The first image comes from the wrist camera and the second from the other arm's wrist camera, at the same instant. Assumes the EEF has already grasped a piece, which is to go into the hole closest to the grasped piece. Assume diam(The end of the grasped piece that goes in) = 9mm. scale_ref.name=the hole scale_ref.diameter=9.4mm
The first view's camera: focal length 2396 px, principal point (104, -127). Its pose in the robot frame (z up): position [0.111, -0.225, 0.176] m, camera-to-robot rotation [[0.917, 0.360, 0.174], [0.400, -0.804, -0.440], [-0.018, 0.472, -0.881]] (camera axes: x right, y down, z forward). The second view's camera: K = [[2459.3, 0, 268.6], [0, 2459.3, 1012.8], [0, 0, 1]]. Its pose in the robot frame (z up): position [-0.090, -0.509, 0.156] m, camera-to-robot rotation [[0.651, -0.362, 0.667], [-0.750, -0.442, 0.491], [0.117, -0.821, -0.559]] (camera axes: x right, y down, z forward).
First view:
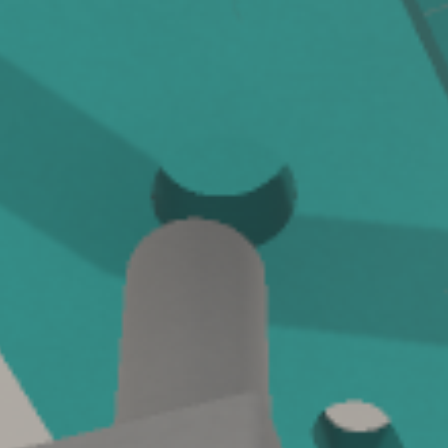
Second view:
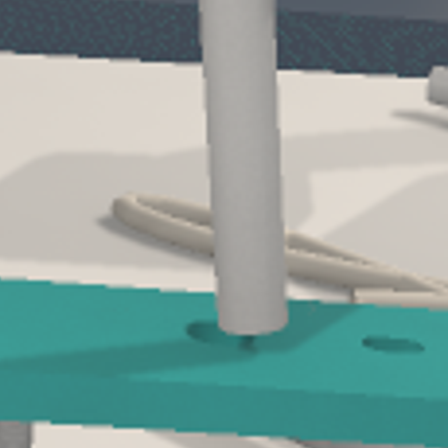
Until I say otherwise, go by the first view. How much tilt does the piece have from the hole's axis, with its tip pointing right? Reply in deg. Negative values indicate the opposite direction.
1.1
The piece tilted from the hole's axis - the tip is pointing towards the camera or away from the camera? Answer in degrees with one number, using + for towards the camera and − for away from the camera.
-9.4
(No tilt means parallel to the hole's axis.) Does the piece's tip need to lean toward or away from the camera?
It needs to lean toward the camera.
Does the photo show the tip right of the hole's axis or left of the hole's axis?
left
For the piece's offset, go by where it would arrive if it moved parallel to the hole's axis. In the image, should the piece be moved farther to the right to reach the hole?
Yes
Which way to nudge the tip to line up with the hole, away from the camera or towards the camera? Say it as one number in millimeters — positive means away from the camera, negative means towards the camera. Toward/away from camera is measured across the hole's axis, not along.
-5
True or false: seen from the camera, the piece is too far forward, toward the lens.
False
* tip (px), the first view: (195, 281)
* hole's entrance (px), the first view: (224, 195)
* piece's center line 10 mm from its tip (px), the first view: (194, 361)
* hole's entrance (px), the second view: (219, 333)
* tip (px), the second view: (252, 323)
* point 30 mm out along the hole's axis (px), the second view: (245, 96)
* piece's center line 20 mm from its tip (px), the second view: (244, 164)
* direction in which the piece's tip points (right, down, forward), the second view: [0.05, 0.84, 0.54]
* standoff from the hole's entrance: 3 mm
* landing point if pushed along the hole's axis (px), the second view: (250, 344)
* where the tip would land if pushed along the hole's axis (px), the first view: (194, 254)
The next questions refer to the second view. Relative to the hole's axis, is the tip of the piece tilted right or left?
right
